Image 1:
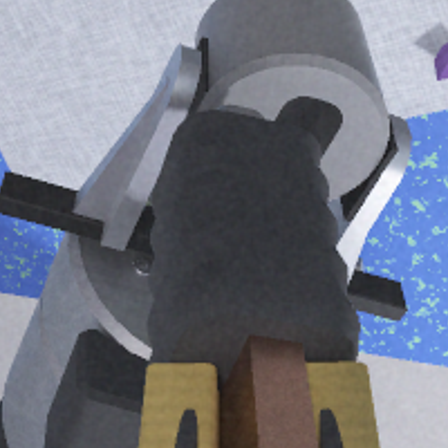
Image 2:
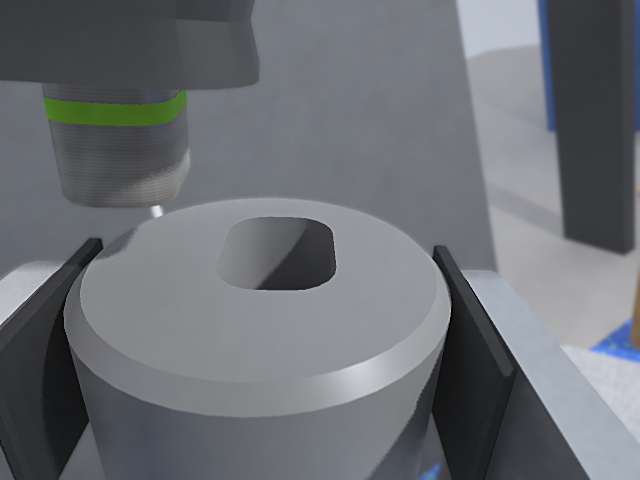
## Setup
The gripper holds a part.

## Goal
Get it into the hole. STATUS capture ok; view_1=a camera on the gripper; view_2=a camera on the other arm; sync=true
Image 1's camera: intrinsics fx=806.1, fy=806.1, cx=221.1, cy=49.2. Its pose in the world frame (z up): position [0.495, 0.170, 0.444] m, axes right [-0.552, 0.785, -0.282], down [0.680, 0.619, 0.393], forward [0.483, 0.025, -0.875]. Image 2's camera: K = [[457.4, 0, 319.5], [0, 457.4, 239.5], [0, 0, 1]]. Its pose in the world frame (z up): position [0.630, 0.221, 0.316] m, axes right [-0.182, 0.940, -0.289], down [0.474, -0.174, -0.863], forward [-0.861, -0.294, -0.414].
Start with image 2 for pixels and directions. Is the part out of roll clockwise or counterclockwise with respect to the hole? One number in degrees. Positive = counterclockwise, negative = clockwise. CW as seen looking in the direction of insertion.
+5

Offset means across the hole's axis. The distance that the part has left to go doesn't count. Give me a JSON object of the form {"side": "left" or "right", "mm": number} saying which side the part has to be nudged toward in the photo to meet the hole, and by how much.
{"side": "right", "mm": 16.4}

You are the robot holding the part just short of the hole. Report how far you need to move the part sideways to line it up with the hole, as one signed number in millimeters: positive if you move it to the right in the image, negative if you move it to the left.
+16.4 mm

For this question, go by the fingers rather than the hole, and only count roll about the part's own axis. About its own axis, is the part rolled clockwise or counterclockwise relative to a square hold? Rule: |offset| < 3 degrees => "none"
clockwise

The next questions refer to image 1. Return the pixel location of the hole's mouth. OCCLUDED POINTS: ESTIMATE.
[302, 133]

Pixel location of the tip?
[231, 136]

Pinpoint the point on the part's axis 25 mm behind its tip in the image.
[238, 226]

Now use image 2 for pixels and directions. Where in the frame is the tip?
[133, 181]

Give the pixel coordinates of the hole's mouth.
[279, 248]

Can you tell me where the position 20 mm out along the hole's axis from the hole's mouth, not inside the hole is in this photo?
[278, 81]

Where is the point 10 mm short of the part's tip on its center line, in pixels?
[122, 91]

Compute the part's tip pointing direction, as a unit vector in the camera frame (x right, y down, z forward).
[-0.07, 0.89, 0.44]

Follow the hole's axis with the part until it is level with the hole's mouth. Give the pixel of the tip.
[143, 246]

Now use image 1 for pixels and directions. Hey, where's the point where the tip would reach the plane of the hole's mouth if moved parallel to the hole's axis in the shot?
[230, 111]
